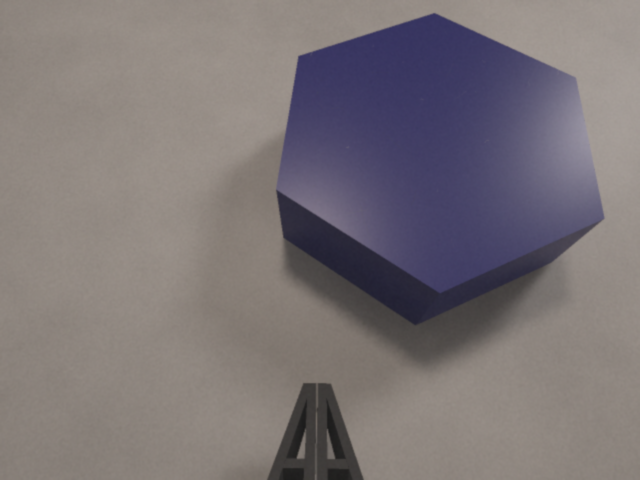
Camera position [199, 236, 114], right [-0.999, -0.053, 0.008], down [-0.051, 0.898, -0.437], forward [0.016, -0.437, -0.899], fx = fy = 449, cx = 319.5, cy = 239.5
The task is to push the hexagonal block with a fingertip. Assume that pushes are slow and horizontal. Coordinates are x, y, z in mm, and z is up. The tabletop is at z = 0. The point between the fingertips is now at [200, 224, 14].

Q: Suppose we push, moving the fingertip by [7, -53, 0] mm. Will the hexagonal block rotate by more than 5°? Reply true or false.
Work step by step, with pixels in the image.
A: The push goes from [316, 395] to [301, 182].
In the image, it goes mostly up.
The center of mass is at [425, 159].
The push's line passes left of the center of mass.
Pushing up, left of the center of mass, turns it clockwise.
Answer: true

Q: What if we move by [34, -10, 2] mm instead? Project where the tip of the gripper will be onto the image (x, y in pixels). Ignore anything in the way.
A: [163, 335]
